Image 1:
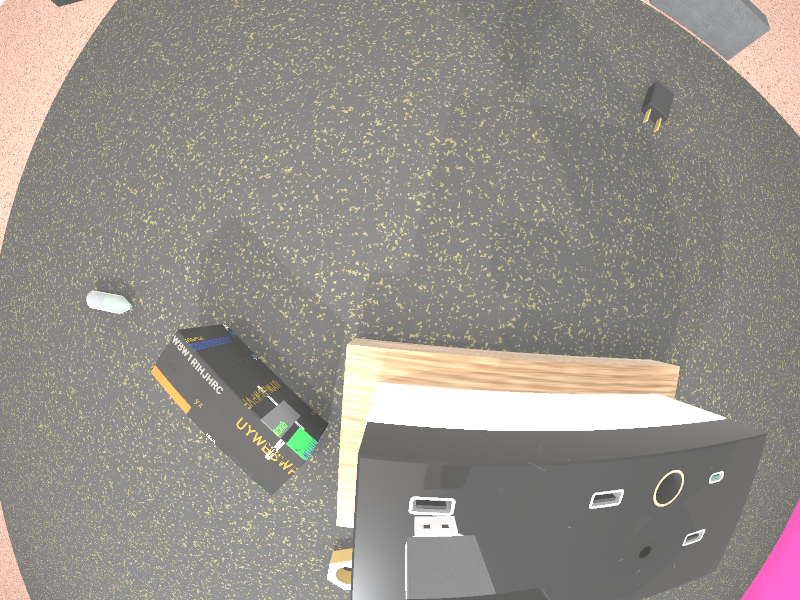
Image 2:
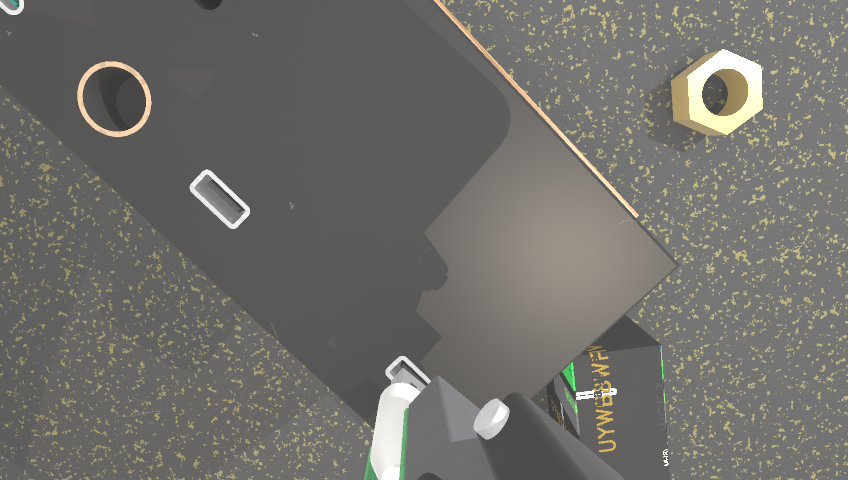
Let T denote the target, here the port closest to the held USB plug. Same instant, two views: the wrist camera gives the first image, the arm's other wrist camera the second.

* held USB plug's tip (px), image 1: (434, 521)
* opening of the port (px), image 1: (432, 506)
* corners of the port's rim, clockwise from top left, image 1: (413, 499), (452, 501), (450, 513), (411, 511)
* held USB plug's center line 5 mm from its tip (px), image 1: (435, 530)
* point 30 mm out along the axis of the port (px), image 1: (441, 566)
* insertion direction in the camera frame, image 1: [-0.01, 0.01, 1.00]
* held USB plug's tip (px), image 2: (416, 389)
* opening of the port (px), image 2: (413, 382)
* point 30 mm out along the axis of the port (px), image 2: (410, 446)
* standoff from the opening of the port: 7 mm
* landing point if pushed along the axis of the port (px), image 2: (416, 377)
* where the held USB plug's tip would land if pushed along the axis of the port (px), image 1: (432, 510)

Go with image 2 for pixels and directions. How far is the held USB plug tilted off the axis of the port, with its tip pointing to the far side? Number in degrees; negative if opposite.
0

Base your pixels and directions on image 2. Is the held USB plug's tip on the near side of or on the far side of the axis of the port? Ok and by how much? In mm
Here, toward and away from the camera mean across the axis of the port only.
near side, 1 mm

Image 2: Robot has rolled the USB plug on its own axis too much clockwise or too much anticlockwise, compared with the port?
anticlockwise

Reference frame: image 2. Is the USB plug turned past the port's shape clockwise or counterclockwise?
counterclockwise
